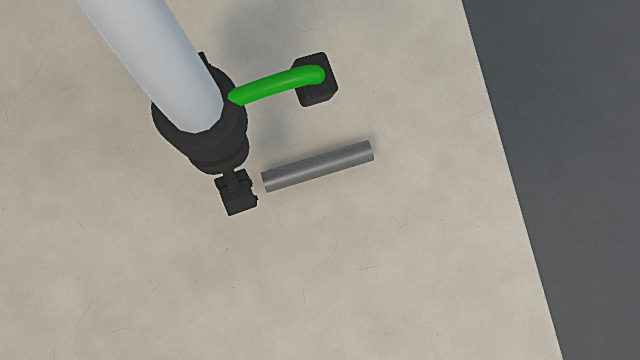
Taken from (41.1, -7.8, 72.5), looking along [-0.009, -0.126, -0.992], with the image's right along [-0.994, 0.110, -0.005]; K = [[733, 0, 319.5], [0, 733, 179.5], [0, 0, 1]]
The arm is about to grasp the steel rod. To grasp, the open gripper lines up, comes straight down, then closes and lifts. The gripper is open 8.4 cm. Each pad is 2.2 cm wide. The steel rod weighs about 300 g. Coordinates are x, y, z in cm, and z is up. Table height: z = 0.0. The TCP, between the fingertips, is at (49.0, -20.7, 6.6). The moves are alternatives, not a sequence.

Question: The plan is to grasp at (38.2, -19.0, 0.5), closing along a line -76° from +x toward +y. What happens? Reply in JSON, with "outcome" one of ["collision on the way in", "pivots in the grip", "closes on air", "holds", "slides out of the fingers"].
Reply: {"outcome": "holds"}

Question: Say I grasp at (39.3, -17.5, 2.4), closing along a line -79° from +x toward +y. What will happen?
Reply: The fingers miss it, and close on air.

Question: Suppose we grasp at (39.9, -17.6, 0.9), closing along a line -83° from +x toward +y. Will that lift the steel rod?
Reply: Yes

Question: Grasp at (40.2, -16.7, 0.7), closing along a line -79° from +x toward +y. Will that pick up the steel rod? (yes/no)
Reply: yes

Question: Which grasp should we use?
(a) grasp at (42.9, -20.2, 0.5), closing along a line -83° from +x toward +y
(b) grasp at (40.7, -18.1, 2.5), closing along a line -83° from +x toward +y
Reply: (a)

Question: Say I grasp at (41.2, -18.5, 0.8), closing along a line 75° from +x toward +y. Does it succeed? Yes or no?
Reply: Yes

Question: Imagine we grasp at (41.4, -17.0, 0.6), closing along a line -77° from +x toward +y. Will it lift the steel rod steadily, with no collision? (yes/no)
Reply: yes
